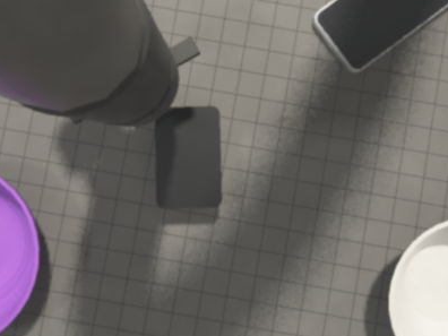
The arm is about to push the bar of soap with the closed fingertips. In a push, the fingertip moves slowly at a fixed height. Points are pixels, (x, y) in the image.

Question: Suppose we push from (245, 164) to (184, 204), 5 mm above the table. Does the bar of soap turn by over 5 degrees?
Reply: Yes
